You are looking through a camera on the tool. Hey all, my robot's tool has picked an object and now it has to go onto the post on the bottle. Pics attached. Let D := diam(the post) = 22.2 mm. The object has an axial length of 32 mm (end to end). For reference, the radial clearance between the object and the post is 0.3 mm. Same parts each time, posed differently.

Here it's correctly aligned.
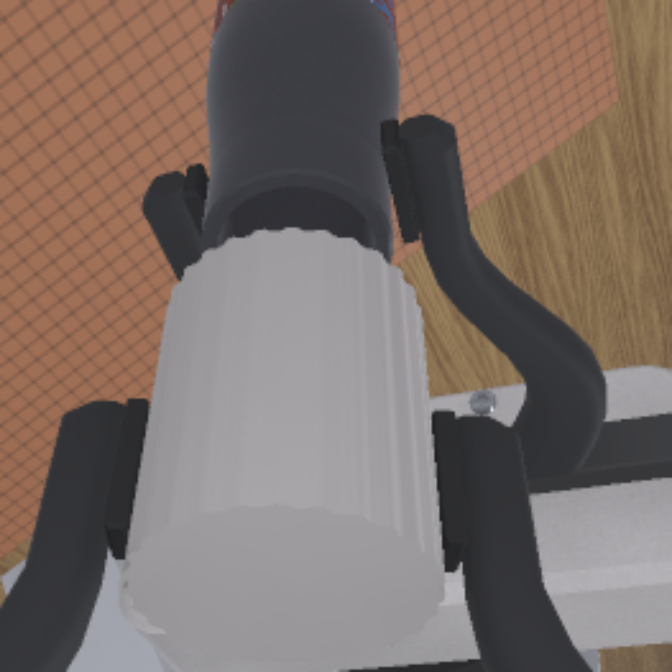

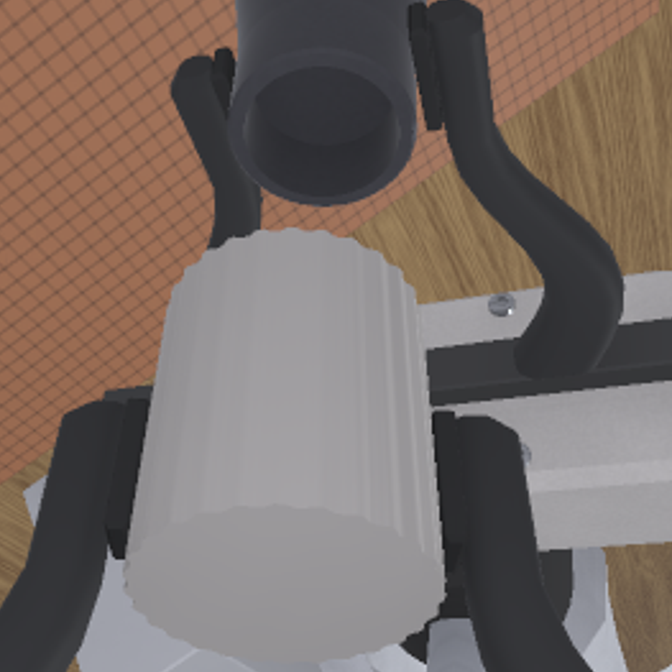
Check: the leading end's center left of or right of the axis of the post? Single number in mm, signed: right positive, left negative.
-2
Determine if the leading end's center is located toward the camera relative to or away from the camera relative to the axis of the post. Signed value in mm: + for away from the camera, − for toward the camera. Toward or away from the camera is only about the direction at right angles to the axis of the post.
5
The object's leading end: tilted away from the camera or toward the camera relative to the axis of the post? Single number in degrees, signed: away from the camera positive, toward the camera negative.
4.8
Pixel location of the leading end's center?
(293, 329)
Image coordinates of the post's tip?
(321, 136)
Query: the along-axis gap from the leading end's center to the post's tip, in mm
25 mm

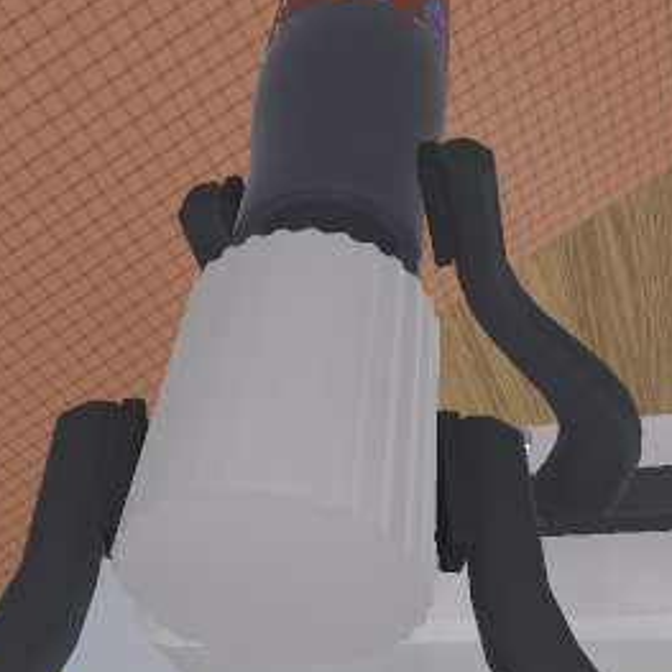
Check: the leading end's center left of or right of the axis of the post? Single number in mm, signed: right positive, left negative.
0
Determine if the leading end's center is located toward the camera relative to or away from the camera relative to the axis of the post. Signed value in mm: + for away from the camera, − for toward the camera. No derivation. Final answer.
0
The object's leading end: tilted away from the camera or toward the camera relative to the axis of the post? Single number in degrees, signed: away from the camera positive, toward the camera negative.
0.4
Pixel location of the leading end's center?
(311, 334)
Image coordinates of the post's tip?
(324, 267)
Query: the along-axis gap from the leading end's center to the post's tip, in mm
11 mm

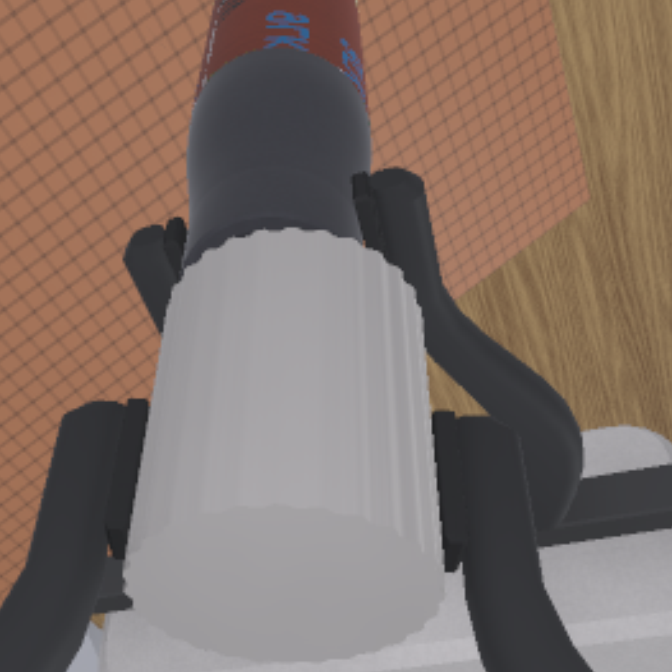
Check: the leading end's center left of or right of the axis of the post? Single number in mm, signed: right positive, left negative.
2
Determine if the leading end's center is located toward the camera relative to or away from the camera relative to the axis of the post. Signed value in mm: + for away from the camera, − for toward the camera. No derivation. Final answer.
-4
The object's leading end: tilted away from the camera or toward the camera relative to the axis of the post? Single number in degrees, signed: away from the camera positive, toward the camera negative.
-6.5
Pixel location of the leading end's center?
(293, 329)
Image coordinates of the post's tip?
(272, 296)
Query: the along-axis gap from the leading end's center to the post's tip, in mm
11 mm

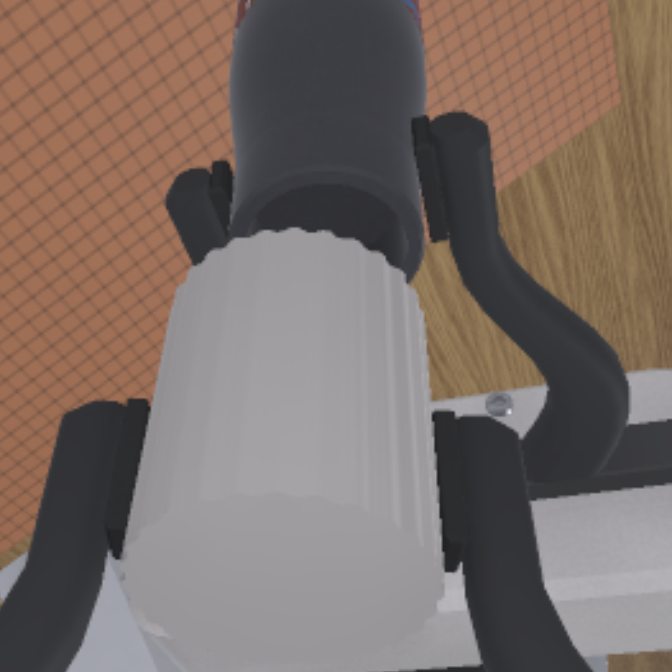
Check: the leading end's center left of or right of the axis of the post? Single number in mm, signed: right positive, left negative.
-3
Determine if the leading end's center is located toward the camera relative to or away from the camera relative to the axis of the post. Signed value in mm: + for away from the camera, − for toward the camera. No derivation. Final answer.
2
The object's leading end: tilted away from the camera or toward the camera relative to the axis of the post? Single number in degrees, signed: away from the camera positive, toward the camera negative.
2.2
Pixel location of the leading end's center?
(296, 332)
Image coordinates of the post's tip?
(325, 251)
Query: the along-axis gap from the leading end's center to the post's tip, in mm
11 mm

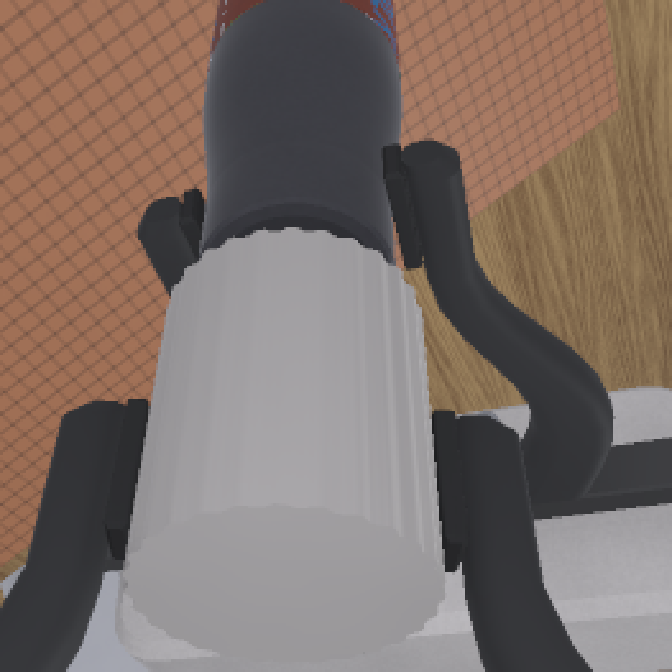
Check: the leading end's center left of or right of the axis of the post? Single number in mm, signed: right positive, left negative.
0
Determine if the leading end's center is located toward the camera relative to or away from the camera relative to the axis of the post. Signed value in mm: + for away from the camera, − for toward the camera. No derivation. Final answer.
0
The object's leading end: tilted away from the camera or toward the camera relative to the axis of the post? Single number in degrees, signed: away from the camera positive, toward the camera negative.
-0.2
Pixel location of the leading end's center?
(293, 329)
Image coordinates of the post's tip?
(296, 282)
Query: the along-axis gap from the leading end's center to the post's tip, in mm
8 mm

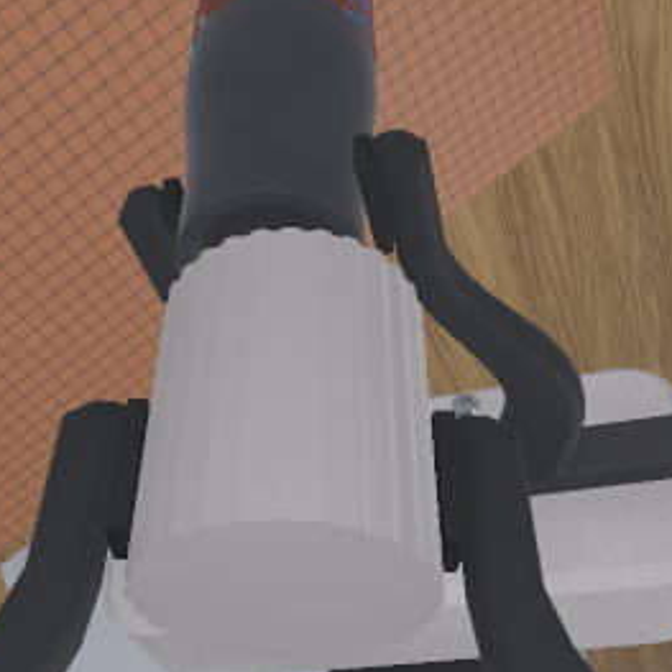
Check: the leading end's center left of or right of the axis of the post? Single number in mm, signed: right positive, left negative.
3
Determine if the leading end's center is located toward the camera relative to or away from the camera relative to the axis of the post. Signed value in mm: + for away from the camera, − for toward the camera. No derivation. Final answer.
-3
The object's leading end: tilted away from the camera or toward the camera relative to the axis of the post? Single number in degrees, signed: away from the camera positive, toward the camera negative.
-1.9
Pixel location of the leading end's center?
(293, 326)
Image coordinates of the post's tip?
(270, 267)
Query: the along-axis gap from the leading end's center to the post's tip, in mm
12 mm

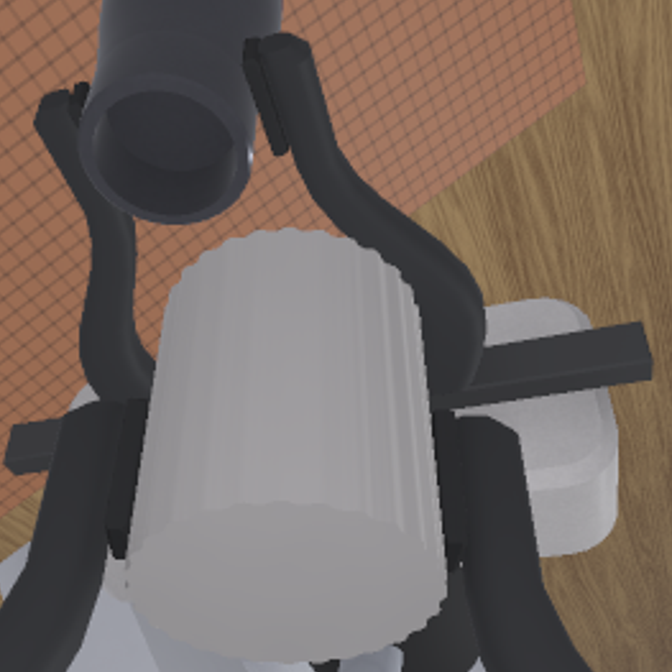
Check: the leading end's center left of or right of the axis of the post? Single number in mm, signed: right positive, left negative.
17
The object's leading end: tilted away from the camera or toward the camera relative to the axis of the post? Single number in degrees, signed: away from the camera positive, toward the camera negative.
0.7
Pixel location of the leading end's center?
(291, 330)
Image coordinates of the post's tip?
(165, 157)
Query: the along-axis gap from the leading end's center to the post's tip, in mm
30 mm
